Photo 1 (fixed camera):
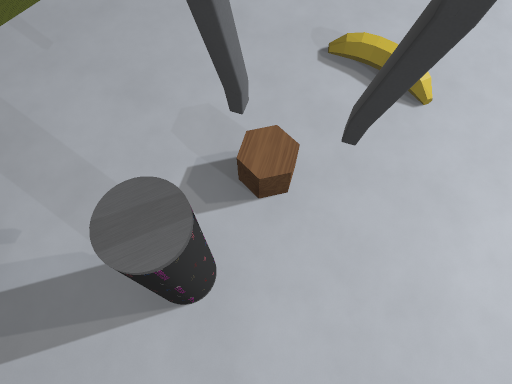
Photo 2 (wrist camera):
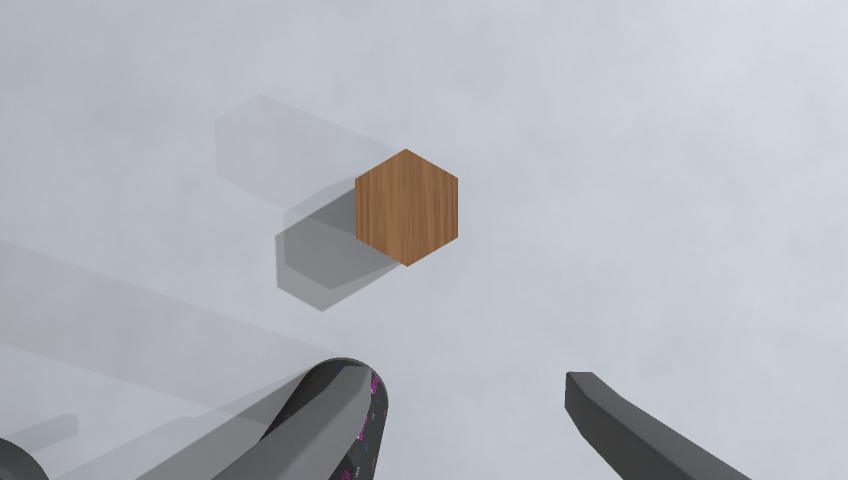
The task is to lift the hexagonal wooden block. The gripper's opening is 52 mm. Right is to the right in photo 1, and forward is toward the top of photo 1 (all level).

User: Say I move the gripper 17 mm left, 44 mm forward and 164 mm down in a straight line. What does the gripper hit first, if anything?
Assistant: The hexagonal wooden block
